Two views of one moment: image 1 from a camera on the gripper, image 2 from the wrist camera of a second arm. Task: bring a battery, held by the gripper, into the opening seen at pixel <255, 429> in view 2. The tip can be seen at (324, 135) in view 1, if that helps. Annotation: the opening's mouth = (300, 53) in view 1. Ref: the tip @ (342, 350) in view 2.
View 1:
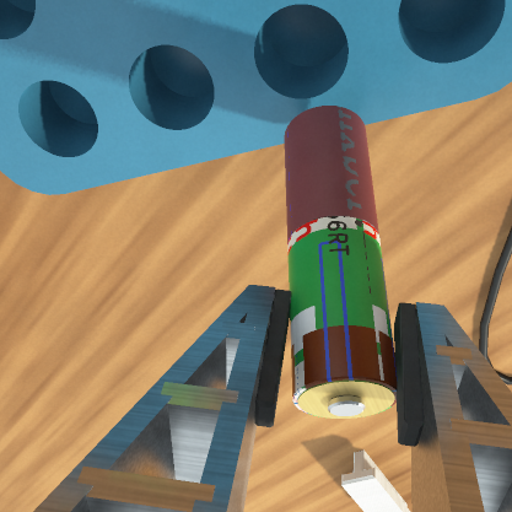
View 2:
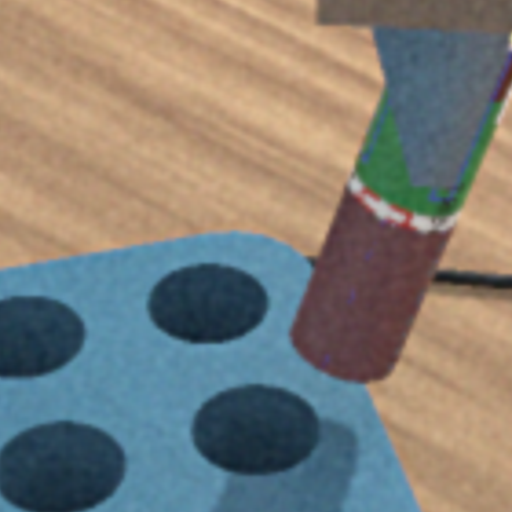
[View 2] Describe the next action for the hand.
Swing the battery's rear end 18 degrees left and 7 degrees towards the camera, pivoting on its tip. Shift the battery 11.0 mm left and 5.2 mm towards the camera. Then push it straight in.
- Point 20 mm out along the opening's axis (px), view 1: (289, 100)
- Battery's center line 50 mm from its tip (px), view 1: (345, 401)
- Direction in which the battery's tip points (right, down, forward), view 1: [0.02, -0.85, 0.53]
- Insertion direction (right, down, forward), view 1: [0.16, -0.64, 0.75]
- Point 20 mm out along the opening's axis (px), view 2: (253, 312)
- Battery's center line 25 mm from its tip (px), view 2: (406, 189)
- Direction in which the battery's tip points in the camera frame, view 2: [-0.33, 0.77, 0.54]
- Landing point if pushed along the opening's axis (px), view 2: (340, 401)
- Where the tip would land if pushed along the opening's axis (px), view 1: (327, 113)
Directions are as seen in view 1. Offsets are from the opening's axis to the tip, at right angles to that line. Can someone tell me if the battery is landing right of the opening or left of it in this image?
It's landing right of it.
